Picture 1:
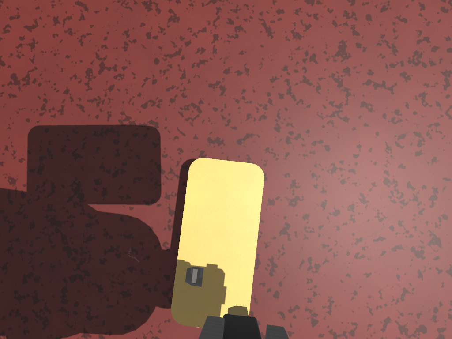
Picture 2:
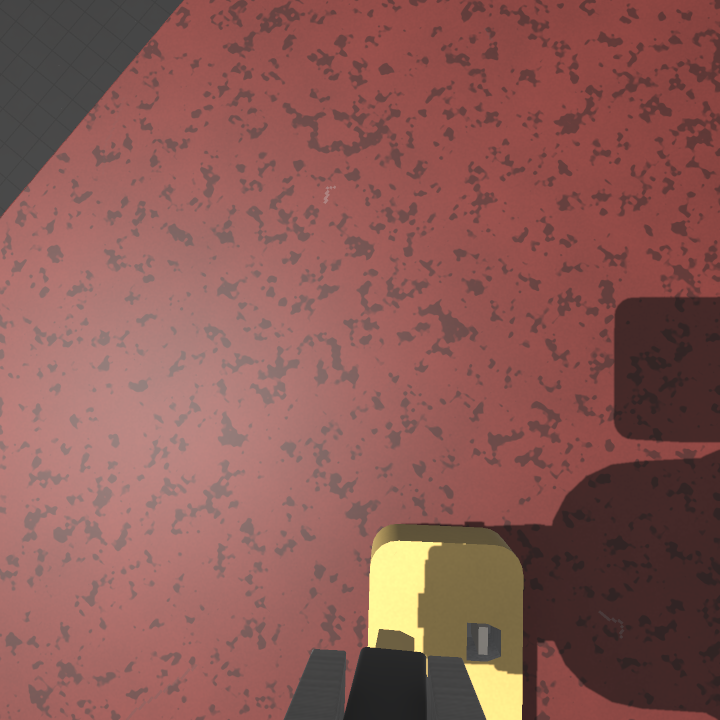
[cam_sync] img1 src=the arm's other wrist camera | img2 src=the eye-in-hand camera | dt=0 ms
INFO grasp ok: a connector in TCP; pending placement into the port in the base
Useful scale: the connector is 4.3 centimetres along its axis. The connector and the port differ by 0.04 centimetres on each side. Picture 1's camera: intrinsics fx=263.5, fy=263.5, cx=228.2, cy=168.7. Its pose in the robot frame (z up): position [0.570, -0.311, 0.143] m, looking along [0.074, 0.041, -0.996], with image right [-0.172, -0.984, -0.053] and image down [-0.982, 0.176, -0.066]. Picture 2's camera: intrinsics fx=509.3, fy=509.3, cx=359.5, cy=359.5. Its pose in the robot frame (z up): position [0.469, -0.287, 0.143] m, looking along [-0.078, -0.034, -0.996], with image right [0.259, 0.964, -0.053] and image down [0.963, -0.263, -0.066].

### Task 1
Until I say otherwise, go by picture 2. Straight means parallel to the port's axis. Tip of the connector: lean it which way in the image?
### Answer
Left

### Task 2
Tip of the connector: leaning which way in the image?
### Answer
Right

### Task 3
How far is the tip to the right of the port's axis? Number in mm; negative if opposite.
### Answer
-19.2

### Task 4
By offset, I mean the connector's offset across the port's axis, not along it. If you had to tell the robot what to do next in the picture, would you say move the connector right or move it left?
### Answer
I'd say move it right.

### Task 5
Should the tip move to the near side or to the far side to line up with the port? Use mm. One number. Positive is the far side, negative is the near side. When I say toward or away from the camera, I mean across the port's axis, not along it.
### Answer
11.2
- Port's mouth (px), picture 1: (194, 276)
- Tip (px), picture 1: (236, 315)
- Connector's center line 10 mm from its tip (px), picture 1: (237, 329)
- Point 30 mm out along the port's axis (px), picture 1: (179, 304)
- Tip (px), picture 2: (396, 650)
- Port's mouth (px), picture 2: (483, 642)
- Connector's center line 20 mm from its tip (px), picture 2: (389, 710)
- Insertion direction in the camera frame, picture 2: [0.05, 0.07, 1.00]
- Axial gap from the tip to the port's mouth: 18.8 mm
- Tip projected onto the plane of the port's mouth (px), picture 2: (394, 610)
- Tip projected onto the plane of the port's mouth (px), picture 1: (237, 296)
